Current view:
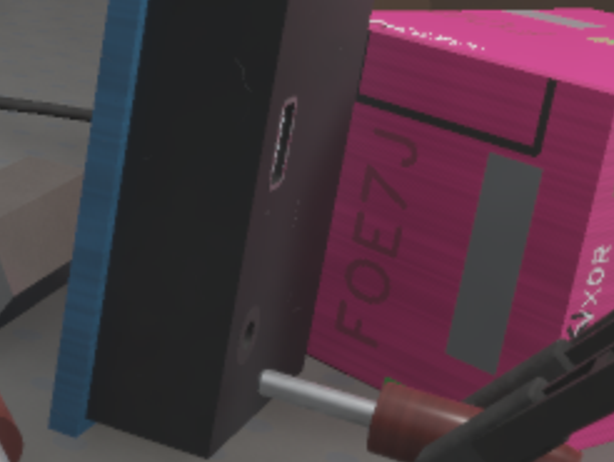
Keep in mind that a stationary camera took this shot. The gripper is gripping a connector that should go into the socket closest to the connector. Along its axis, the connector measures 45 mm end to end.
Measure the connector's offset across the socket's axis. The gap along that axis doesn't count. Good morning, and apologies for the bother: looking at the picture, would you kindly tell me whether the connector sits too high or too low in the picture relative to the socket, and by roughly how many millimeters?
Too low, by 6 mm
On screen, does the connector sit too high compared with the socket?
No
